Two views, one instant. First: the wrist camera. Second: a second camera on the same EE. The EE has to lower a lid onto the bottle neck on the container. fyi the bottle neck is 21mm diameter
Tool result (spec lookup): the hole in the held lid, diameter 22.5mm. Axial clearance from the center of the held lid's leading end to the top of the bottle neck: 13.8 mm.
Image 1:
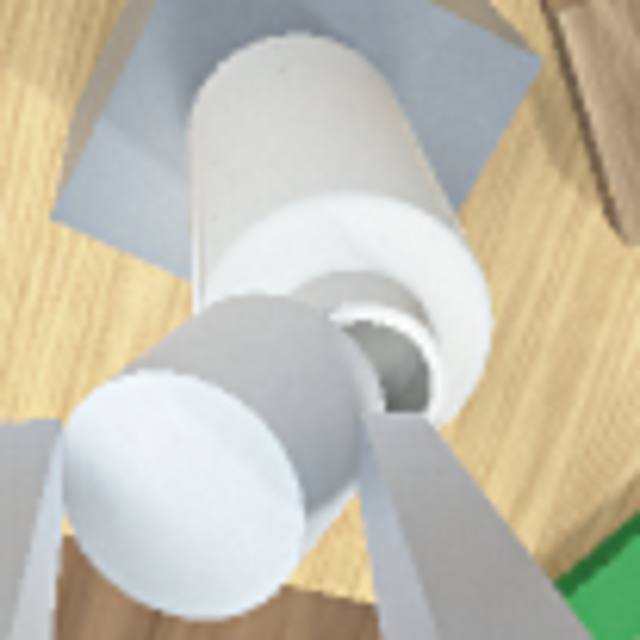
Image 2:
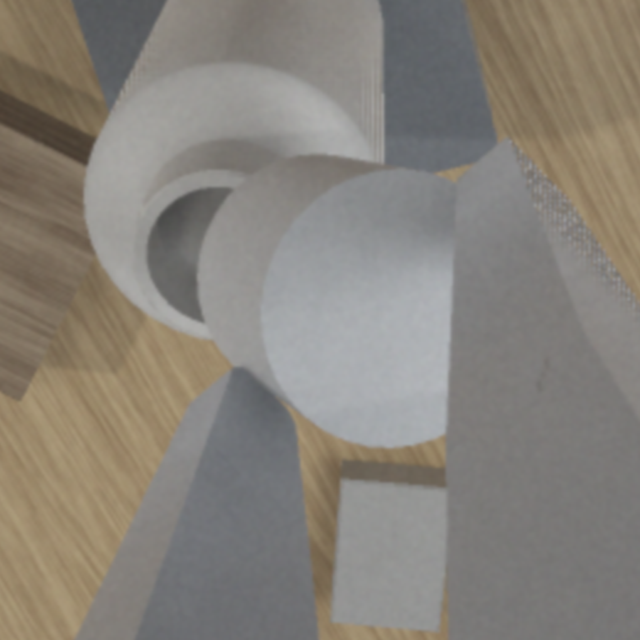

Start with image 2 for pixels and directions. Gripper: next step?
Swing the lid's tail end 17° left and 19° farther from the camera, pivoting on its leading end. Shift the lid 10.4 mm left and 5.6 mm farther from the camera. Then guide it straight on.
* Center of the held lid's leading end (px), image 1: [271, 406]
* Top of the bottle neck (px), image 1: [359, 389]
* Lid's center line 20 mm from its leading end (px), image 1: [193, 482]
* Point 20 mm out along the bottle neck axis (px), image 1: [378, 471]
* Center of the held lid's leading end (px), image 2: [314, 275]
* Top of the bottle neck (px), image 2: [220, 257]
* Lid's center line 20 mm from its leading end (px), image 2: [380, 302]
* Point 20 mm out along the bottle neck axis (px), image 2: [203, 331]
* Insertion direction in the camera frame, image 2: [0.10, -0.35, 0.93]
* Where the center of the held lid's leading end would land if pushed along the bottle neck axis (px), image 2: [319, 227]
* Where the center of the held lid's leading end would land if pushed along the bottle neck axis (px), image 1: [265, 353]
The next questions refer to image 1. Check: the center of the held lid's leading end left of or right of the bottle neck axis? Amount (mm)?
Left, 9.8 mm
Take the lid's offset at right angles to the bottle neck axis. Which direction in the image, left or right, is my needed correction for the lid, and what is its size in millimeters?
Right, 9.8 mm
